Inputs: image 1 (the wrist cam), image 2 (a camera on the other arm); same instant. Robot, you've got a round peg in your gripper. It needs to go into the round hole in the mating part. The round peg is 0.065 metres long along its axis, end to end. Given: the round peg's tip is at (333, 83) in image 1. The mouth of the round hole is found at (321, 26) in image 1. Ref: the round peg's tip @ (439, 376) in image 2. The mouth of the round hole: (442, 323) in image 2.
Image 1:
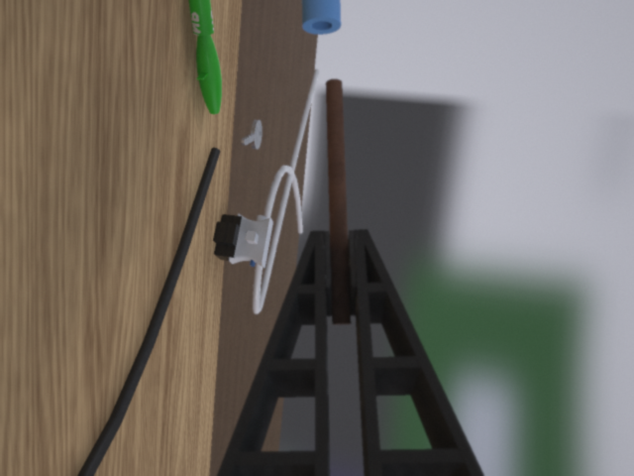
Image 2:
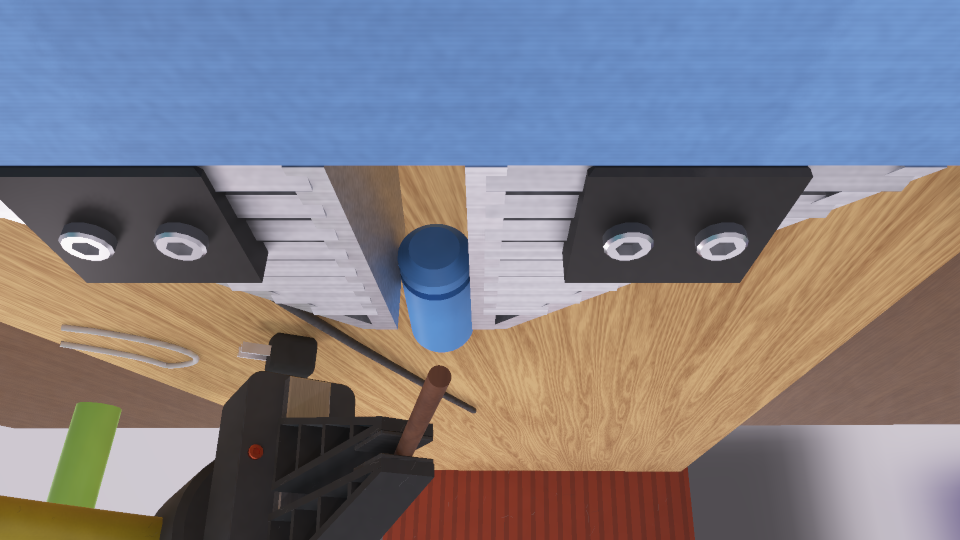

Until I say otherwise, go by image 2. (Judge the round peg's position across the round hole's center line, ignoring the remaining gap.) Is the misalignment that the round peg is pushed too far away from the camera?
No

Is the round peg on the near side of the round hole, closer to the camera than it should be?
Yes

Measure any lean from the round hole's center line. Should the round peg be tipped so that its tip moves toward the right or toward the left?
Its tip should move toward the left.

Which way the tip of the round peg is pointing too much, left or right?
It points too much to the right.

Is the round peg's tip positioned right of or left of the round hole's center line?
Left

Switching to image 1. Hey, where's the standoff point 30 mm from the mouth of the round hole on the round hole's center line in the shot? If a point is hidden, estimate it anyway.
(324, 133)

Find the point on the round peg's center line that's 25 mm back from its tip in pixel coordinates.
(336, 168)

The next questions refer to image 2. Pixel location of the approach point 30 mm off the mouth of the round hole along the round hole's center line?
(449, 386)

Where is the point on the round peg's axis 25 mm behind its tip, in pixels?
(419, 418)

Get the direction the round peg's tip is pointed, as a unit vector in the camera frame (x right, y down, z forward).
[0.23, -0.52, -0.82]

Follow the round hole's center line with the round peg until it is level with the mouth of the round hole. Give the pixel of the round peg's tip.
(434, 339)

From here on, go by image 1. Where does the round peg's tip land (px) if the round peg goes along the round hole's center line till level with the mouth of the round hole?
(332, 23)
